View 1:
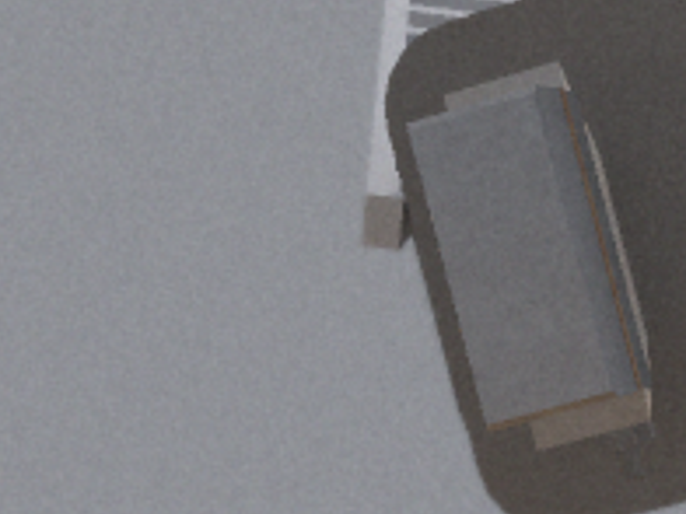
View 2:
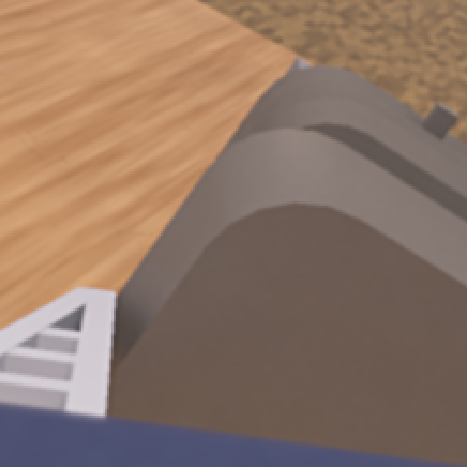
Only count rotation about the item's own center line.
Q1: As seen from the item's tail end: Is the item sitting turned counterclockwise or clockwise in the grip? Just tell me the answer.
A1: Clockwise
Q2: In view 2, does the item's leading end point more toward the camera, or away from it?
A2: Away
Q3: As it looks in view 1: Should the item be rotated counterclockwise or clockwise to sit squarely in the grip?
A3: Clockwise
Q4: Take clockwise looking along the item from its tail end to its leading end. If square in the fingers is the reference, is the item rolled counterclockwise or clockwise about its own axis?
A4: Clockwise
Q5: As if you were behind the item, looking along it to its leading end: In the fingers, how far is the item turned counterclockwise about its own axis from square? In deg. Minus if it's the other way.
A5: -24
